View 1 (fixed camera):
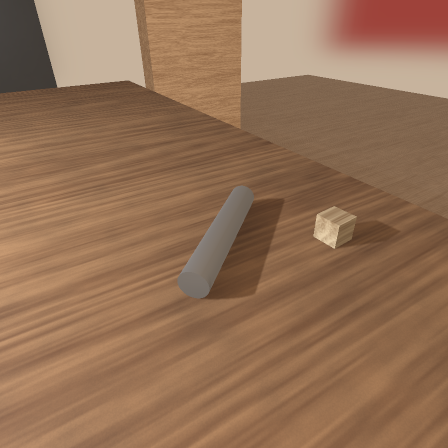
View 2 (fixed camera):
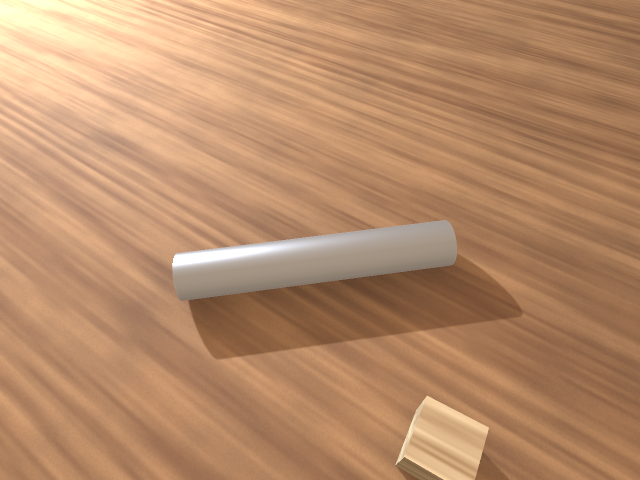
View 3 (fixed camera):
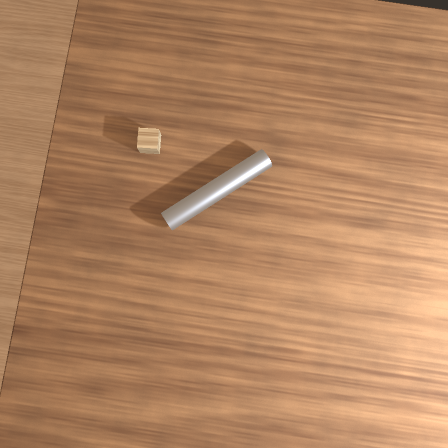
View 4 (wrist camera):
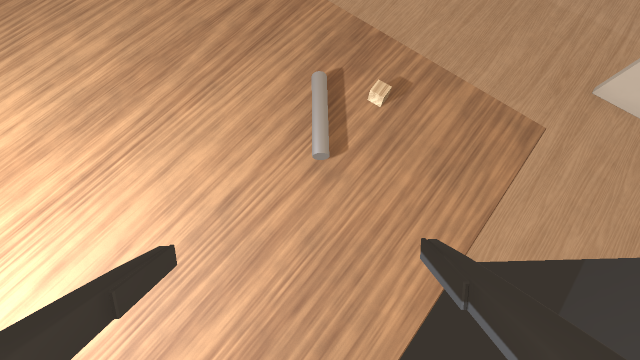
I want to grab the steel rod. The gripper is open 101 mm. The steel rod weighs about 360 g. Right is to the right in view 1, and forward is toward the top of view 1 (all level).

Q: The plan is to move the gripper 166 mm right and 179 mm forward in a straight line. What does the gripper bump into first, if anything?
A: Nothing
